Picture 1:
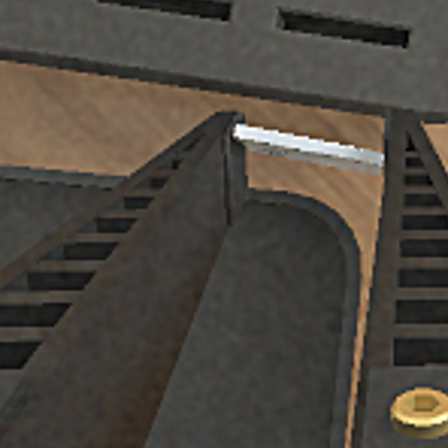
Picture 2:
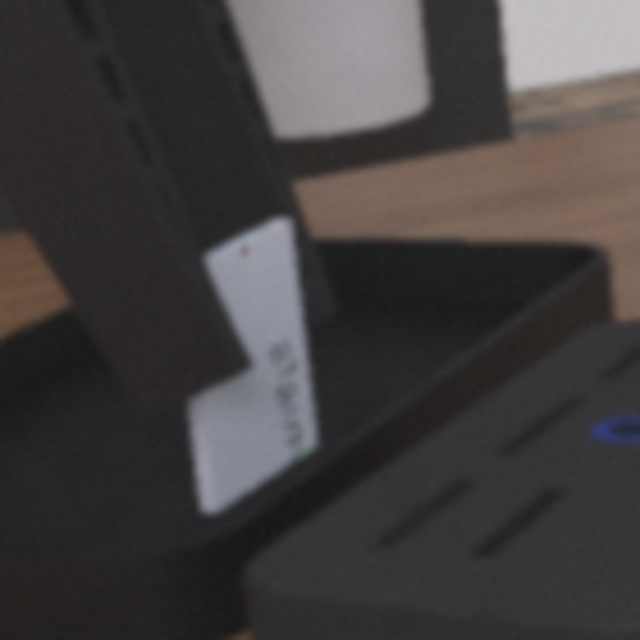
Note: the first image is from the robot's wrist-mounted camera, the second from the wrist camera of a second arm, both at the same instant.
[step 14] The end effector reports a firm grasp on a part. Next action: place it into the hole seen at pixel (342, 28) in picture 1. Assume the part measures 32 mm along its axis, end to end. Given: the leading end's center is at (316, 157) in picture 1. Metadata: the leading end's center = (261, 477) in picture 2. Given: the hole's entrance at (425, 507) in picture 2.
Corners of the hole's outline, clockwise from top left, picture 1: (277, 9), (410, 29), (407, 47), (274, 27)
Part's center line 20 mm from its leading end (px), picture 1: (312, 150)
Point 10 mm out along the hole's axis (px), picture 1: (339, 18)
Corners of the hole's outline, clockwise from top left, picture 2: (364, 542), (458, 473), (482, 475), (389, 545)
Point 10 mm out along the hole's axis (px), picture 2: (418, 431)
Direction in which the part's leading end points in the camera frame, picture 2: [0.11, 0.99, 0.12]
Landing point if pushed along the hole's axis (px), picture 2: (262, 490)
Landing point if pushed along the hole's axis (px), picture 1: (317, 158)
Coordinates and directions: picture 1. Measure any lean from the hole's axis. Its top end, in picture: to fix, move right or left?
left
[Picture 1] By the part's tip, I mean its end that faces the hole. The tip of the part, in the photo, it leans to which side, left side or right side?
left
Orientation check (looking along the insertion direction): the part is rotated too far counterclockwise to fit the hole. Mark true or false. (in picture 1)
False
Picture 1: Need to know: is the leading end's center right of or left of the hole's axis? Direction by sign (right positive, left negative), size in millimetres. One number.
-4
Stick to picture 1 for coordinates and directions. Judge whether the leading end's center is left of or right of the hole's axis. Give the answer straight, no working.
Left
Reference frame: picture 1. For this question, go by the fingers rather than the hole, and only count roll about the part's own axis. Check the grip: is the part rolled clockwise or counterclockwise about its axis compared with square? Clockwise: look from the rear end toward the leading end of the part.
Clockwise
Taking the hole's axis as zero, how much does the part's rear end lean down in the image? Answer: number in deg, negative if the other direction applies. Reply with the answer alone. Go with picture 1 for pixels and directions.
0
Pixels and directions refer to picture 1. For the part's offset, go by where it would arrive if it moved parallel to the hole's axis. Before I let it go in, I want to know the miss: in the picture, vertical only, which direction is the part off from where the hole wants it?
Down
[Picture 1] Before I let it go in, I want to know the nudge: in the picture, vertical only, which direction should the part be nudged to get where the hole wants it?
Up
